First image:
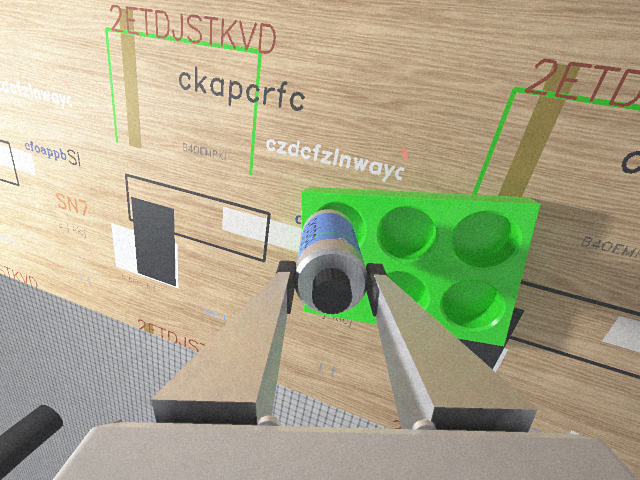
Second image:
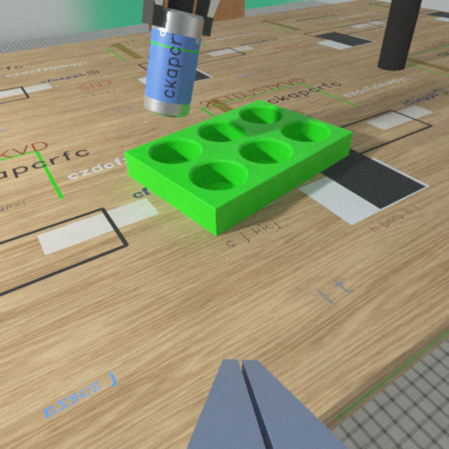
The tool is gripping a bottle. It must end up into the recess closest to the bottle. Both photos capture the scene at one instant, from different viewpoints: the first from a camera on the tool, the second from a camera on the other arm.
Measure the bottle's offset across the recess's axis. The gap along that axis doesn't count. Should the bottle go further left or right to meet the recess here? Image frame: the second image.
right

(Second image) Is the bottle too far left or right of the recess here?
left

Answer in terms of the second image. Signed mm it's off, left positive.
4.1 mm

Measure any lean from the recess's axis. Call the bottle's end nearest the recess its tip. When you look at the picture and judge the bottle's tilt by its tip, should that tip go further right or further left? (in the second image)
The tip should go further right.

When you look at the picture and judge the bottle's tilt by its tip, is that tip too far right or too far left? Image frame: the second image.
The tip is too far left.

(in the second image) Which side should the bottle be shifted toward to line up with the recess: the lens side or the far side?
the lens side

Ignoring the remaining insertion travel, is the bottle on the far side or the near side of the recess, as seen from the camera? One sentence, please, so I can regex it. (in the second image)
It is on the far side.

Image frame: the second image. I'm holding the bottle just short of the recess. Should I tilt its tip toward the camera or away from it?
Away from the camera.

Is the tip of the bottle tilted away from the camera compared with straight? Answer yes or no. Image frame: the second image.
no
